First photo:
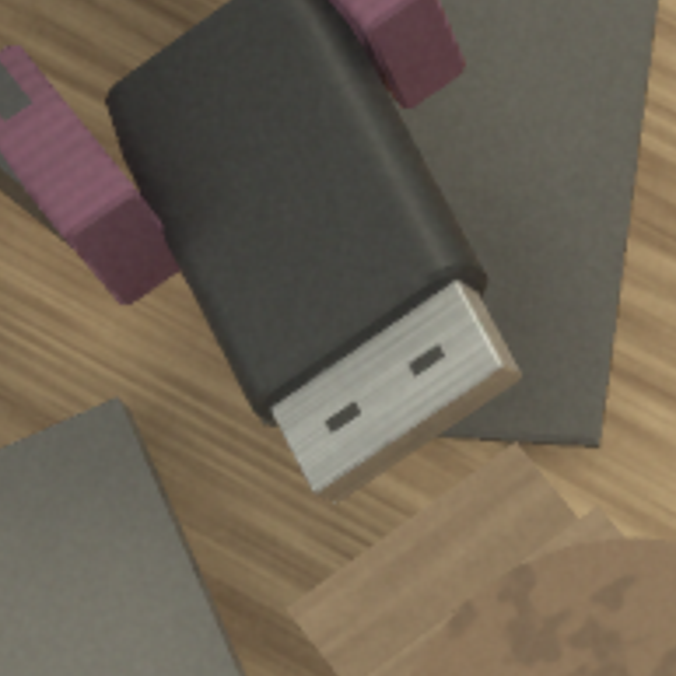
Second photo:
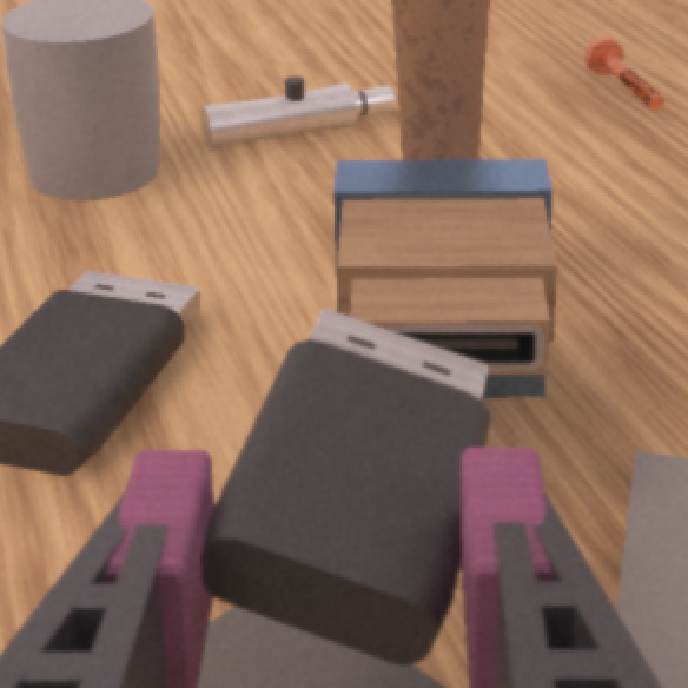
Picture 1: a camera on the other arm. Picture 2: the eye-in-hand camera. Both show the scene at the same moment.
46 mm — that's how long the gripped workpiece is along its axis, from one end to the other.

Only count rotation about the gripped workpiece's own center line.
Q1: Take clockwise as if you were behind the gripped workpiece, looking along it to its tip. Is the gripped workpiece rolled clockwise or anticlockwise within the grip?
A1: Clockwise
